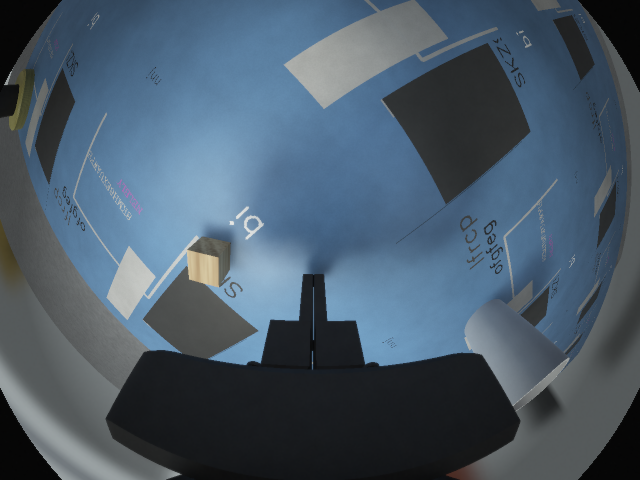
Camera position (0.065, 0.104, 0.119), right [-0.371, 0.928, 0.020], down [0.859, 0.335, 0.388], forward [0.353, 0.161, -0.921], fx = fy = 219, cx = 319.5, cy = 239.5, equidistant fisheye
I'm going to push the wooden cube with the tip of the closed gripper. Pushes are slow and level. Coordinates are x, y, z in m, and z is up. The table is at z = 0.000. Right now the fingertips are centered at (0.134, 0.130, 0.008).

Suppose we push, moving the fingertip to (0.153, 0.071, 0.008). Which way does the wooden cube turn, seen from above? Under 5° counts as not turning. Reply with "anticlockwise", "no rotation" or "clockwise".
clockwise
